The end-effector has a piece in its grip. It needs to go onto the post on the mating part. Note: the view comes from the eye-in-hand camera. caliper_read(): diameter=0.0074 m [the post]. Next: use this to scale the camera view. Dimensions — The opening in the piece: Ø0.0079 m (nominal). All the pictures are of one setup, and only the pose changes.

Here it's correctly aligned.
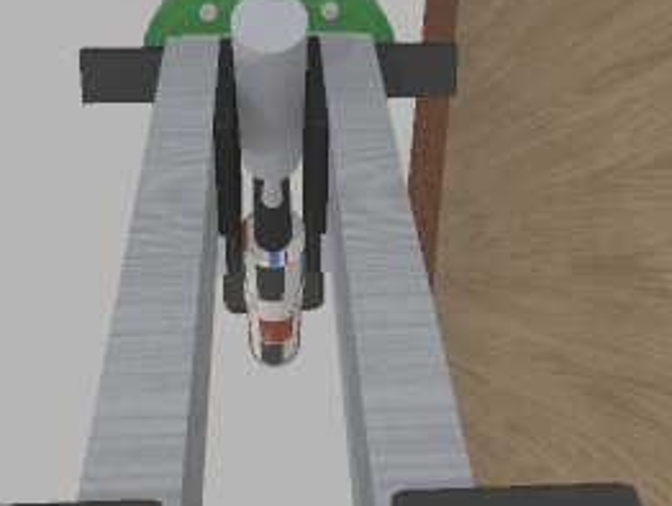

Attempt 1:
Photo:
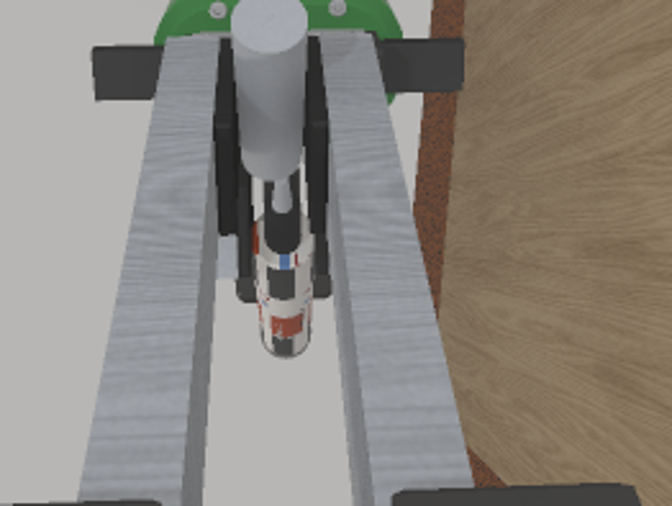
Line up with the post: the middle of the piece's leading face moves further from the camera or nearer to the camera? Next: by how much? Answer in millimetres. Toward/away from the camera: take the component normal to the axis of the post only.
0.1 mm further
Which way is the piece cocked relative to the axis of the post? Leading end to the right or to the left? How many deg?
1° left
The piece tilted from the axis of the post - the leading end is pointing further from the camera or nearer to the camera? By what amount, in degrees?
2° nearer
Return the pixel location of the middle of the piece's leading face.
(271, 154)

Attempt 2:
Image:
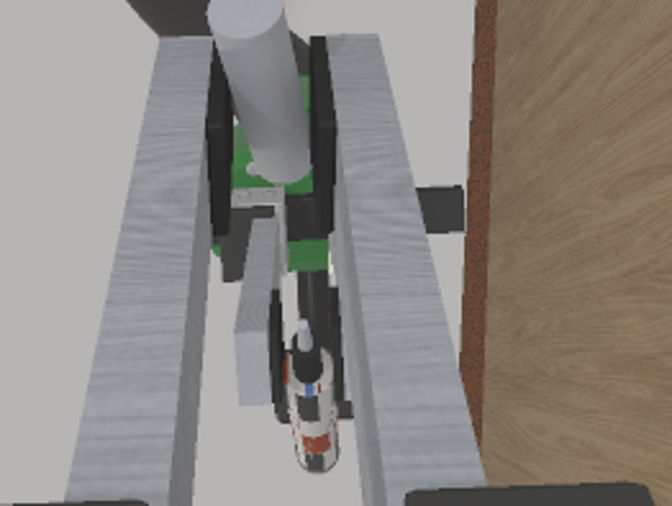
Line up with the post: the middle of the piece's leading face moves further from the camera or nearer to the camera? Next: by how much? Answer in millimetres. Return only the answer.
0.1 mm further
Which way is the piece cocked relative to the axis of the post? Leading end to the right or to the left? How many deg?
5° right
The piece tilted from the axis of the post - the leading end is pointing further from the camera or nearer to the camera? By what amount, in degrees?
0°
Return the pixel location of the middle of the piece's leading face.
(285, 158)

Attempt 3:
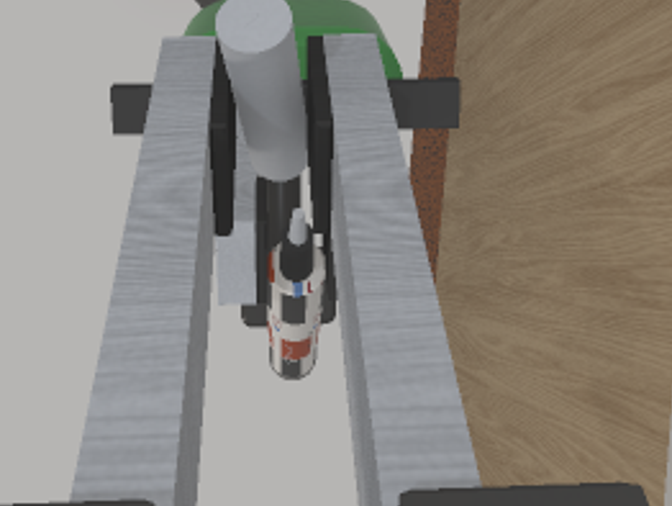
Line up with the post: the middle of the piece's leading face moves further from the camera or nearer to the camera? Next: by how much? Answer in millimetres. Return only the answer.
2.0 mm further
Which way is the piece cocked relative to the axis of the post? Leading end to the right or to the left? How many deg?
5° right
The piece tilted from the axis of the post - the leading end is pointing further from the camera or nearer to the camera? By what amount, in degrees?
0°
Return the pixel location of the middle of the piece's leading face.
(280, 154)

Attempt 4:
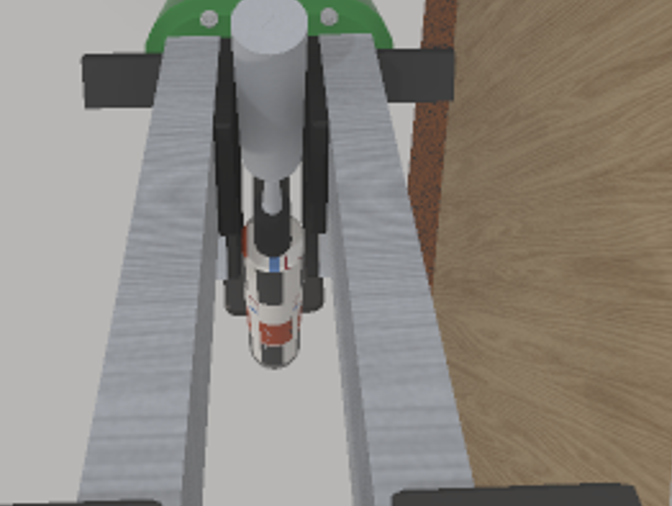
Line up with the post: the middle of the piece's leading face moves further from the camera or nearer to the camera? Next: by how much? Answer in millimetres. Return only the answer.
0.2 mm further
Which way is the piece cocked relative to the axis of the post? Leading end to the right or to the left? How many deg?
0°
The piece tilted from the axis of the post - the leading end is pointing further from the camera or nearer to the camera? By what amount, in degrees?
0°
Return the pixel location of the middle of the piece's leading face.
(271, 153)

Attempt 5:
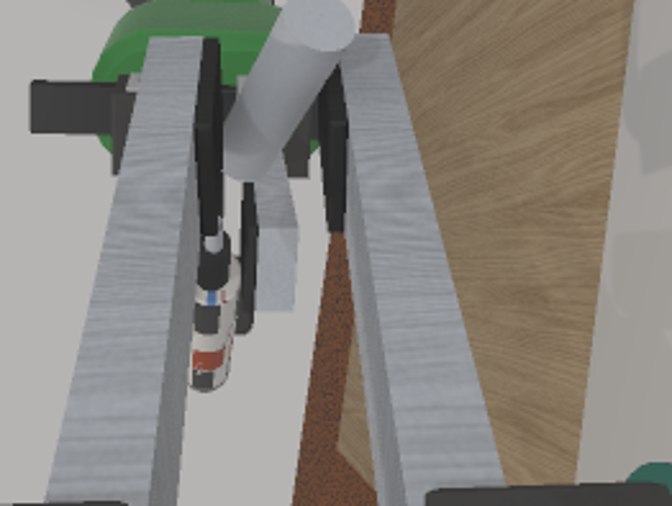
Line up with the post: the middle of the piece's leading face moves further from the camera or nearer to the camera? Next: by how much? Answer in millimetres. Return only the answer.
0.4 mm nearer
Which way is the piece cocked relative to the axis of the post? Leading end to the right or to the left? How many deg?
12° left
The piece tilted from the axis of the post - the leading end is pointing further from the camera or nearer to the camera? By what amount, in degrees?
2° nearer
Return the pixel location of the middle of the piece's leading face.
(242, 154)

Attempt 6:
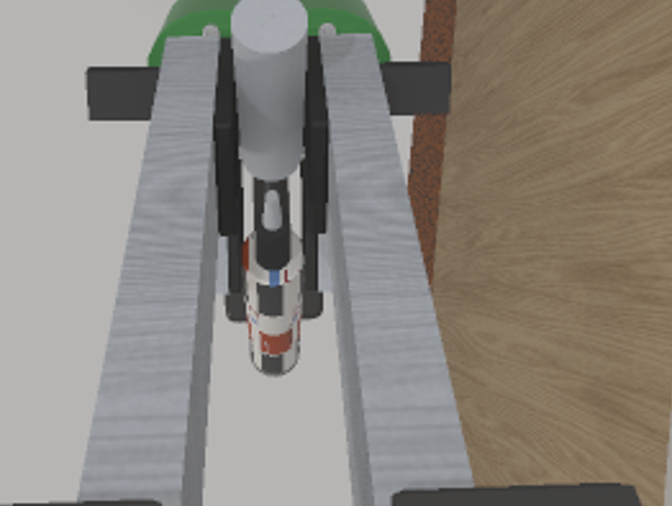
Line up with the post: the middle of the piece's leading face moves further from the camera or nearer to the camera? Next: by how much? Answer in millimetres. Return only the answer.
0.0 mm
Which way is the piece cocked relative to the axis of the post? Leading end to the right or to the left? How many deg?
0°
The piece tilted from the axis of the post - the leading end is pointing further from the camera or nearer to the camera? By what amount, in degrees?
0°
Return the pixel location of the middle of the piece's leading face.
(271, 154)

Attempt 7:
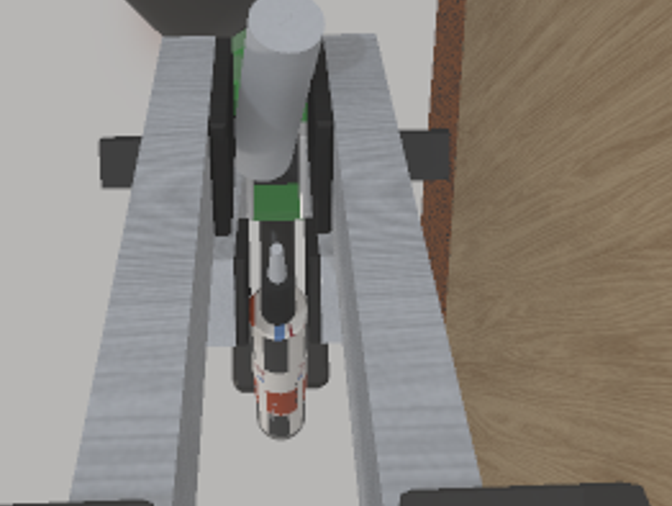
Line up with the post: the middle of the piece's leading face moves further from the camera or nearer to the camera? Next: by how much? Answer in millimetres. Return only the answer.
1.5 mm nearer
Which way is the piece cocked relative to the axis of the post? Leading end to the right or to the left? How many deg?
6° left
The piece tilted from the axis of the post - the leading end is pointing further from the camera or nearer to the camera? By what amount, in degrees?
5° further
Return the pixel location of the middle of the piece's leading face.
(261, 154)
